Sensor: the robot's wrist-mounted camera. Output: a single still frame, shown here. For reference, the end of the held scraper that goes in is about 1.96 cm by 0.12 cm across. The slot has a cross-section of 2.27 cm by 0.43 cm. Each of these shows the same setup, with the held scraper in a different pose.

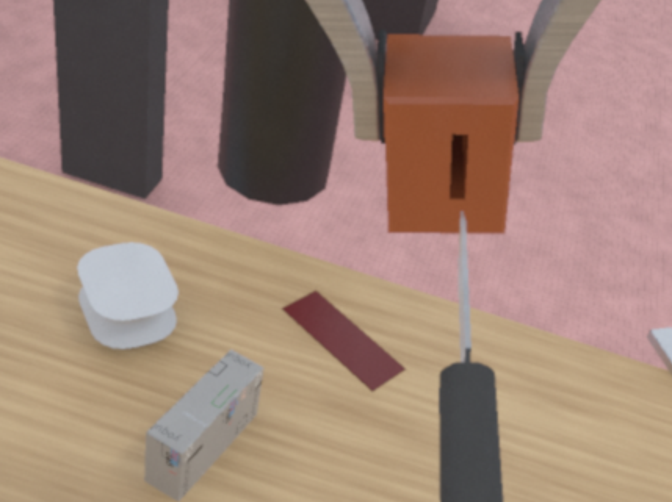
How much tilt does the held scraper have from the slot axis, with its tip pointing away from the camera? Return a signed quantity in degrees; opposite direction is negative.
0
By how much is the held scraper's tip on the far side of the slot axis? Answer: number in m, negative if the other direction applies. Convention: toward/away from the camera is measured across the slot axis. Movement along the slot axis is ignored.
0.000
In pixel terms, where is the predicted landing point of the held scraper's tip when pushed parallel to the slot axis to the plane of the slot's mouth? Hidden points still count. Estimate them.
(458, 168)
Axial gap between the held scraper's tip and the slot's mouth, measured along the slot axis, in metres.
0.022 m

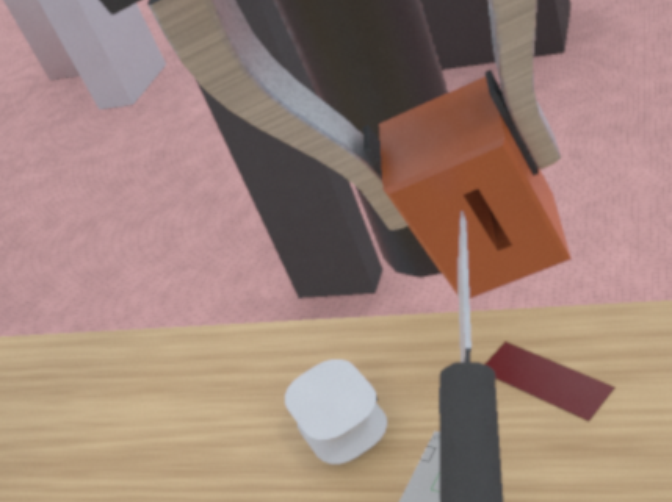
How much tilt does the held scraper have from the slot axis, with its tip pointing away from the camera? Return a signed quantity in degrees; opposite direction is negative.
-2
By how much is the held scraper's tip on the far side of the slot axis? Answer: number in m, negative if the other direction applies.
-0.008
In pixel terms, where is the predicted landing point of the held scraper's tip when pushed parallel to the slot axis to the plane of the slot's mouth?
(457, 201)
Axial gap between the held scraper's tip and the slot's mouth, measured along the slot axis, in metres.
0.010 m
